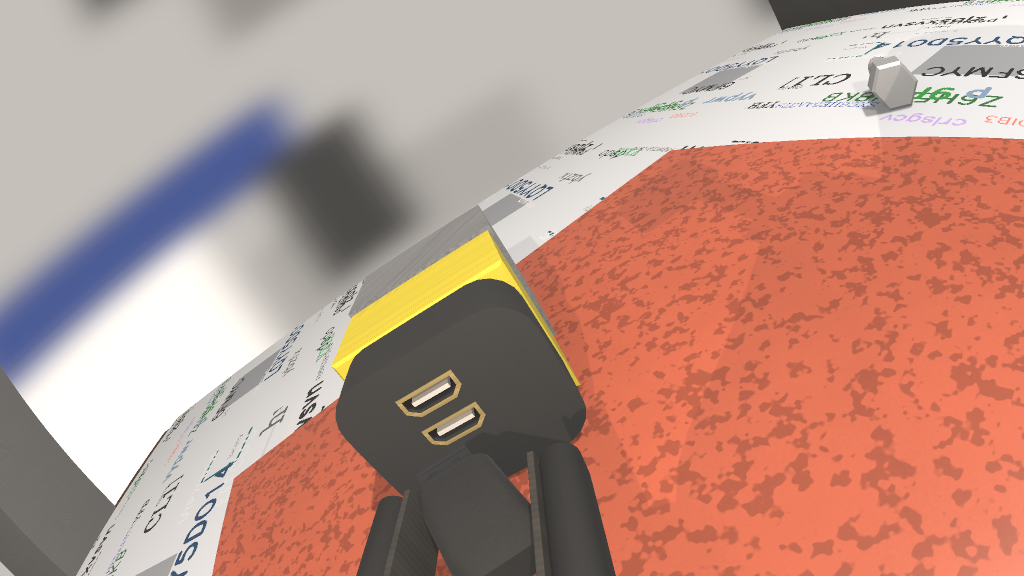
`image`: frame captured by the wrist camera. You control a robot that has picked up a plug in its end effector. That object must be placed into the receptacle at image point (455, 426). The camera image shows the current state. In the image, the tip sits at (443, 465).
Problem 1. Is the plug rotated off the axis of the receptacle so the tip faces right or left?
left
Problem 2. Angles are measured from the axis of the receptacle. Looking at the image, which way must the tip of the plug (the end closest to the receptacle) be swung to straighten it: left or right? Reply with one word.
right
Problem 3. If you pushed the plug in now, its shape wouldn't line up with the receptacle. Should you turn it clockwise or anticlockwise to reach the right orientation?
Turn it anticlockwise.
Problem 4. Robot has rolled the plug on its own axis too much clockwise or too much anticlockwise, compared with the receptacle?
clockwise
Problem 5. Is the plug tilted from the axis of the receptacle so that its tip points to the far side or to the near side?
far side
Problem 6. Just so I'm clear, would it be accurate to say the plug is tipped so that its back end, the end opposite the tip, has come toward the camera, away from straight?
Yes
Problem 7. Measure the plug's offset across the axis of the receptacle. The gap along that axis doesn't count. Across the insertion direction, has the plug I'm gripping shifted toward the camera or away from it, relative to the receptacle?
It has shifted away from the camera.
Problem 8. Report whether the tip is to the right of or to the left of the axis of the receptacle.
left
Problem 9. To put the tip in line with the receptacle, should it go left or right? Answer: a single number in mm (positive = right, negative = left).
4
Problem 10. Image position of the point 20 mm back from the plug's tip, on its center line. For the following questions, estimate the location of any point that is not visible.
(472, 509)
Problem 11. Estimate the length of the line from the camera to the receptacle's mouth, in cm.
12.5 cm
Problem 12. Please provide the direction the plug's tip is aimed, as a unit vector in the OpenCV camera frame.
[-0.41, -0.14, 0.90]
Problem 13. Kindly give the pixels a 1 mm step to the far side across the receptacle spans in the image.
3.0
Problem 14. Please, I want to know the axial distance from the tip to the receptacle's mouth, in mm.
13
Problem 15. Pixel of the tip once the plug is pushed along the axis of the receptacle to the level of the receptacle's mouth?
(442, 433)
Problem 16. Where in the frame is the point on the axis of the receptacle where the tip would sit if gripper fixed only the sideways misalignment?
(458, 457)
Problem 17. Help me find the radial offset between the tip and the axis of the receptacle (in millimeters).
4
